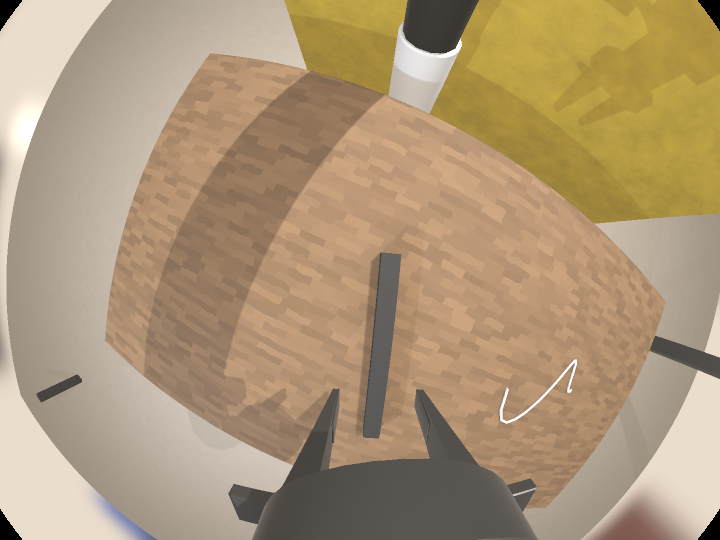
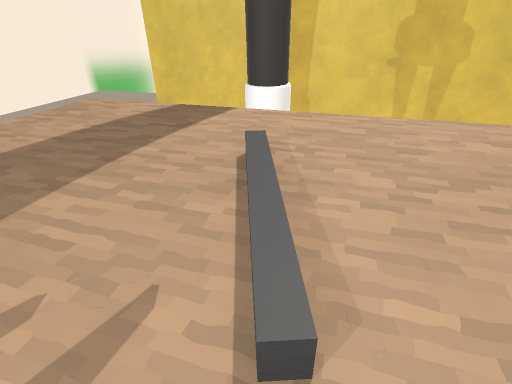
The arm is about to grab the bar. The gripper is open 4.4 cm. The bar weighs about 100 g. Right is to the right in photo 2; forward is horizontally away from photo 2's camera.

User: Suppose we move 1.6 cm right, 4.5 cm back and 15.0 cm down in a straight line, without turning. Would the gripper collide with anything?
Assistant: No
